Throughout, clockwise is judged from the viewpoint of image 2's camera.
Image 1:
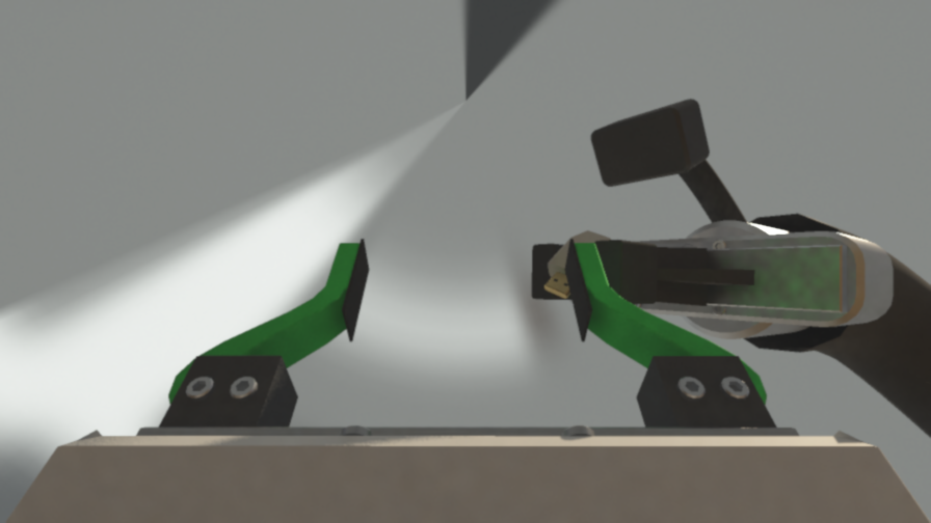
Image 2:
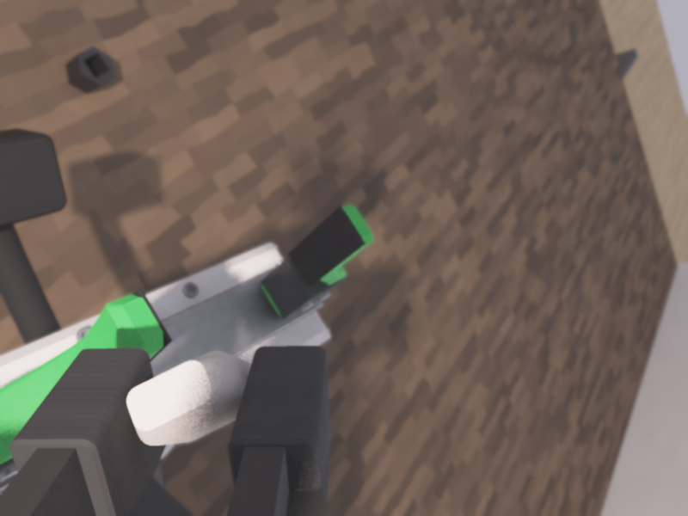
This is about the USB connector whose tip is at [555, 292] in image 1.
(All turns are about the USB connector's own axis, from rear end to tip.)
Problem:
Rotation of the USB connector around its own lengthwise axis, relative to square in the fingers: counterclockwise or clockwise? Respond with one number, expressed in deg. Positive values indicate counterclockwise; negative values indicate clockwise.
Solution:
25
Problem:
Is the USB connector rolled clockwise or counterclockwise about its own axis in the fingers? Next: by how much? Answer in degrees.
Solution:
Counterclockwise, 25°
